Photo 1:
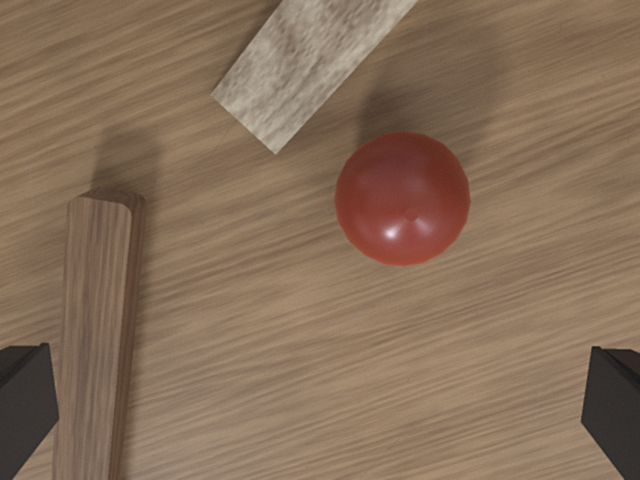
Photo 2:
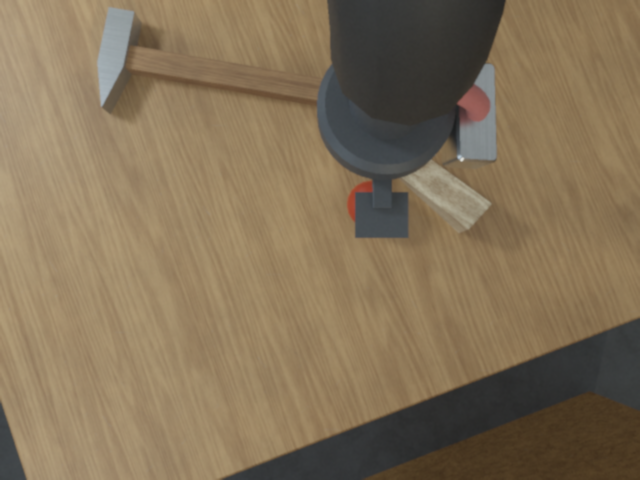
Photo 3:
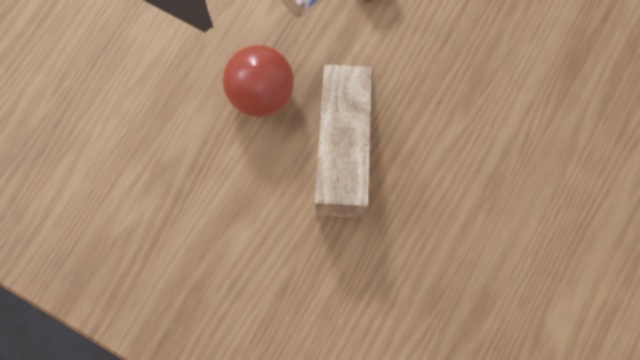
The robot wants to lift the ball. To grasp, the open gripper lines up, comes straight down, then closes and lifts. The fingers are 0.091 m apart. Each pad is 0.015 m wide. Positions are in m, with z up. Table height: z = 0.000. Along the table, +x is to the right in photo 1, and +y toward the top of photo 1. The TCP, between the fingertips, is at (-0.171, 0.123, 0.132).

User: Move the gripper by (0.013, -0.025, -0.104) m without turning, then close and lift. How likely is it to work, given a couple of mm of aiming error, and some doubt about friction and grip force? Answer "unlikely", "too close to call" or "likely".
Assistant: unlikely

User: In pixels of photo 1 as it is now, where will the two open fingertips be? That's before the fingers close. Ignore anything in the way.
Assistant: (231, 295) and (484, 297)

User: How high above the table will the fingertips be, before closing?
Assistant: 0.028 m
